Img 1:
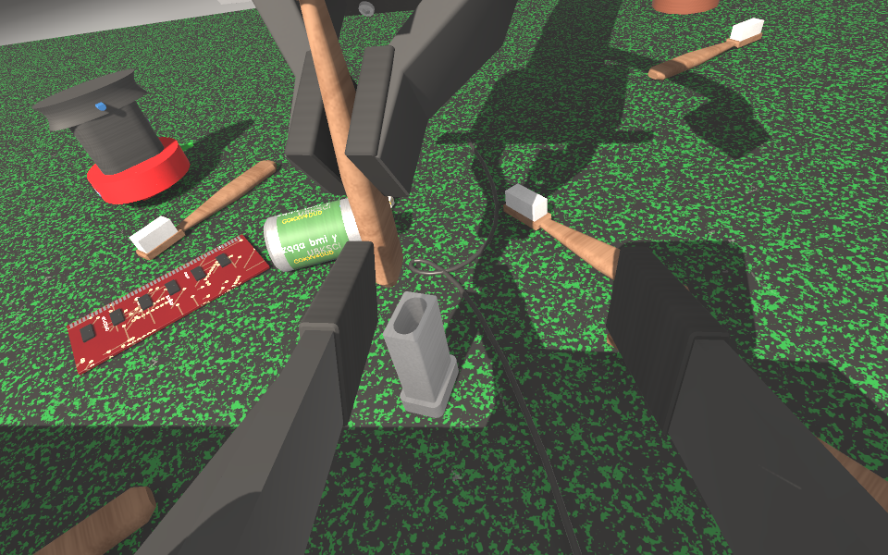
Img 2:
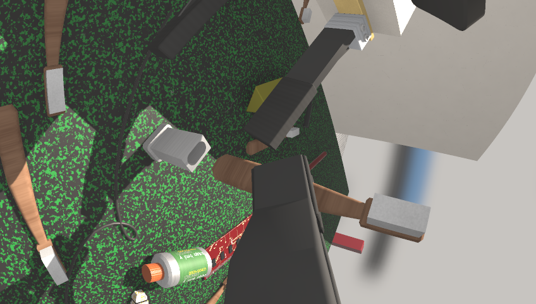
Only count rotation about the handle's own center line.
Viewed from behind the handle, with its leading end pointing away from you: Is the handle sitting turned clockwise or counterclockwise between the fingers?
Counterclockwise
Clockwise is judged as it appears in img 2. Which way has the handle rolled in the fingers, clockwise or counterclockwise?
Counterclockwise
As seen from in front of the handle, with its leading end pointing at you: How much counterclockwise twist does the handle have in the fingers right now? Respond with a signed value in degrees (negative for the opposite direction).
-6
